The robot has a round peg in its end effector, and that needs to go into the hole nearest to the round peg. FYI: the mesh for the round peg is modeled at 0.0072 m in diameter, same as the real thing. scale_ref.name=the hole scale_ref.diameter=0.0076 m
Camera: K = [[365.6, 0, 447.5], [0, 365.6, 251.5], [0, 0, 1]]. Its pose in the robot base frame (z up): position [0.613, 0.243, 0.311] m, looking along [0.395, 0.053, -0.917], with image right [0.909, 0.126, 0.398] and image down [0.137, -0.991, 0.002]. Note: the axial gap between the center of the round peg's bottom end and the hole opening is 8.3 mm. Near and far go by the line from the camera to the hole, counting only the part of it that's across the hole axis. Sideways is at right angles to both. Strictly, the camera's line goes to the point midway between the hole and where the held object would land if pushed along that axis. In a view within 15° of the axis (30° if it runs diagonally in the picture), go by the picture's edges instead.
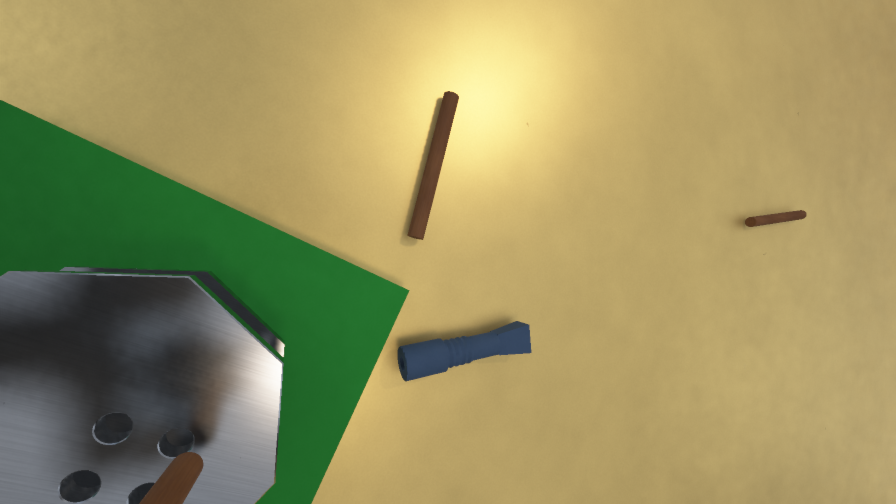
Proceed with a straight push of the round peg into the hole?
No. Tilt the round peg's tail end 5° right and 3° farther from the camera, pivoting on its tip. Move the round peg 5 mm left and 1 mm closer to the camera. Then push it straight in.
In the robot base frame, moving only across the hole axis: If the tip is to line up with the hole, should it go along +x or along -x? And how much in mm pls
-x, 4 mm
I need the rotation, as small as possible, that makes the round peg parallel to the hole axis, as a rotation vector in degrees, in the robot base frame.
[4, 4, 0]
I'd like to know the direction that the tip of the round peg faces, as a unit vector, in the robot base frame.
[0.06, -0.07, -1.00]
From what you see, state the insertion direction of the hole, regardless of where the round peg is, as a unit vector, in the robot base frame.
[0.00, 0.00, -1.00]
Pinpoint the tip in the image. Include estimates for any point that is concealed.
(186, 467)
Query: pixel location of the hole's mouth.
(176, 443)
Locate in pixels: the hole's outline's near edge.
(183, 429)
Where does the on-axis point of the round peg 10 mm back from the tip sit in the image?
(171, 488)
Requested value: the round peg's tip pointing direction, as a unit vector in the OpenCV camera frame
[-0.35, 0.08, 0.93]
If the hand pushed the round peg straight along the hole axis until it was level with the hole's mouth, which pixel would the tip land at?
(194, 450)
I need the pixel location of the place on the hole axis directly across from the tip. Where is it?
(166, 459)
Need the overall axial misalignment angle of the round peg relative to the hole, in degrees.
5°
